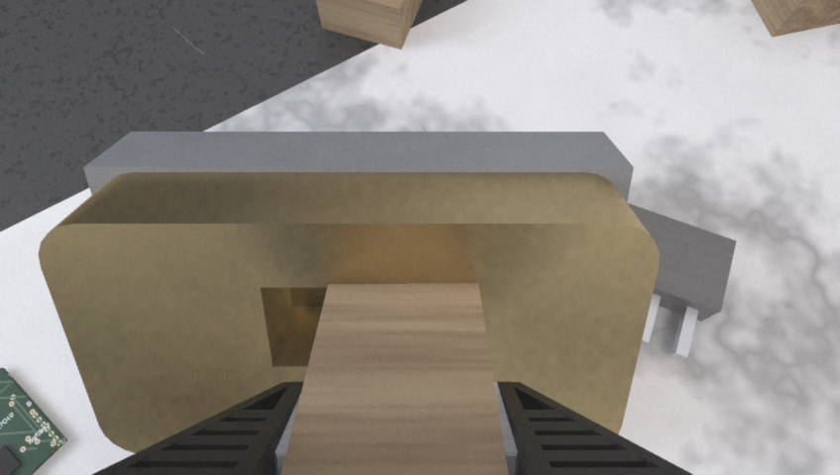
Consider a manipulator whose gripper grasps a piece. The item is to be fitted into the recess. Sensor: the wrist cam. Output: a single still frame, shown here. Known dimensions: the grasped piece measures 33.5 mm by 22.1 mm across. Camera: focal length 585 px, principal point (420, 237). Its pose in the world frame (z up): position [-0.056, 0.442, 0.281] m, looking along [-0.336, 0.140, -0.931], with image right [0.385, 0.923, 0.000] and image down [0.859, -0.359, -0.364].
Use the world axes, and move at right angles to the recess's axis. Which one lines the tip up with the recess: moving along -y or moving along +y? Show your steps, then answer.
Move right ≈ -14.6 mm, along [0.46, 0.88, -0.10]
Move to the far side ≈ 3.6 mm, along [0.53, -0.37, -0.76]
y: -14.6 × 0.88 + 3.6 × -0.37 = -14.2 mm
Answer: -y

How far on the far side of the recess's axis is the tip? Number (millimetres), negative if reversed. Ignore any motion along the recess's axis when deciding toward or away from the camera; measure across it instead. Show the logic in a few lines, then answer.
Tip at (404, 323), recess at (340, 328)
Gap along the axis ≈ 0.2 mm
Pushed straight in, it lands at (404, 323)
Its miss has a component of 12.4 px to the near side
Scale that way ≈ 3.43 px/mm
Offset = 12.4 / 3.43 = 3.6 mm
Answer: -3.6

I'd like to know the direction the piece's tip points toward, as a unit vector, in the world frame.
[-0.71, 0.30, -0.64]

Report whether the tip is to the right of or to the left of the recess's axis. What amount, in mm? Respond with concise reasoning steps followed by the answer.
Tip at (404, 323), recess at (340, 328)
Gap along the axis ≈ 0.2 mm
Pushed straight in, it lands at (404, 323)
Its miss has a component of 62.5 px right
Scale that way ≈ 4.29 px/mm
Offset = 62.5 / 4.29 = 14.6 mm
Answer: right, 14.6 mm

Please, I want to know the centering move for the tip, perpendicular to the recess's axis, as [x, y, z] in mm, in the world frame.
[-4.8, -14.2, -1.3]

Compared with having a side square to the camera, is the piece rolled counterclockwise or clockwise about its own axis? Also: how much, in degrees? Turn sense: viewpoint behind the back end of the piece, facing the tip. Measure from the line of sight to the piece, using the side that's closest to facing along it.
counterclockwise, 3 degrees

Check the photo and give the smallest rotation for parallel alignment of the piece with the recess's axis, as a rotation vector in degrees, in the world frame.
[0, 0, 0]
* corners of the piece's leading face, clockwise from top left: (328, 283), (478, 283), (474, 360), (335, 360)
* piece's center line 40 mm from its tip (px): (398, 465)
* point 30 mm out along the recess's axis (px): (321, 426)
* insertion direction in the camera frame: [0.00, -0.48, 0.88]
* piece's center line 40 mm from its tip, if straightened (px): (398, 465)
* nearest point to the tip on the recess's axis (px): (340, 329)
